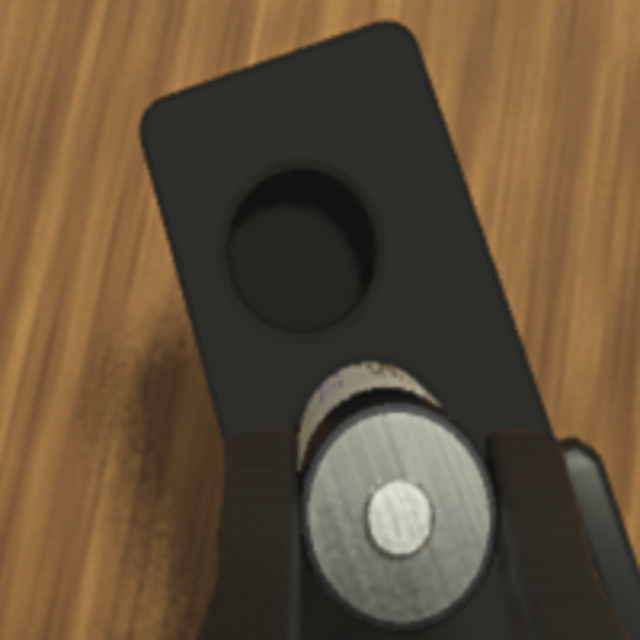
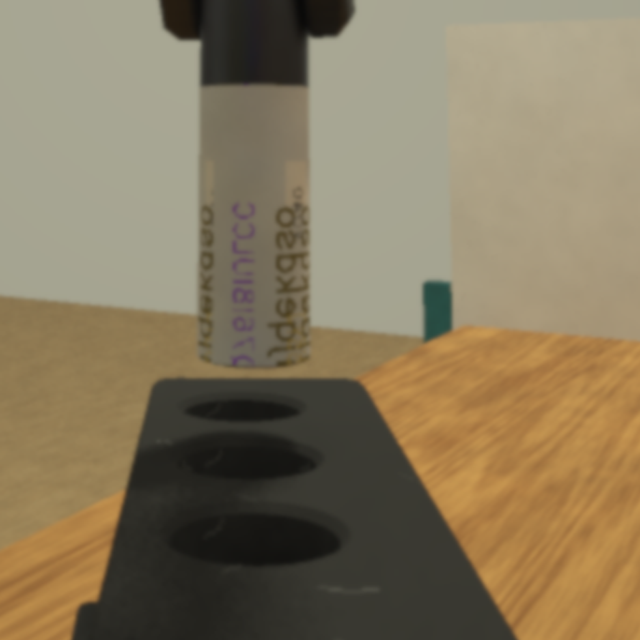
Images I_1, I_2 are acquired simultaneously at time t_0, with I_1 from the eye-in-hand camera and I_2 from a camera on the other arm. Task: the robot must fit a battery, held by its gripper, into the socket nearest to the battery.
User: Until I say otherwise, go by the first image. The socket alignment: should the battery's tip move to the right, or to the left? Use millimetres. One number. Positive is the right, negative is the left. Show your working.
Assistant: Leading end at (371, 444), socket at (381, 512)
Gap along the axis ≈ 9.9 mm
Pushed straight in, it lands at (368, 435)
Its miss has a component of 12.3 px to the left
Scale that way ≈ 9.73 px/mm
Offset = 12.3 / 9.73 = 1.3 mm
So: 1.3
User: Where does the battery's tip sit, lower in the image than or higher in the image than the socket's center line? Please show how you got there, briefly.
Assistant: Leading end at (371, 444), socket at (381, 512)
Gap along the axis ≈ 9.9 mm
Pushed straight in, it lands at (368, 435)
Its miss has a component of 77.6 px toward the top of the picture
Scale that way ≈ 11.21 px/mm
Offset = 77.6 / 11.21 = 6.9 mm
So: higher
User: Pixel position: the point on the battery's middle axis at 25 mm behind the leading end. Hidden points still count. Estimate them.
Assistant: (383, 474)
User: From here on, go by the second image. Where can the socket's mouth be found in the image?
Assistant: (247, 456)
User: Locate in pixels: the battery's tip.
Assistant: (253, 358)
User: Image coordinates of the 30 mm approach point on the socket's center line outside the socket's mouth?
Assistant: (248, 198)
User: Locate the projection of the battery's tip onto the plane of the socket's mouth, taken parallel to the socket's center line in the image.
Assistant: (253, 441)
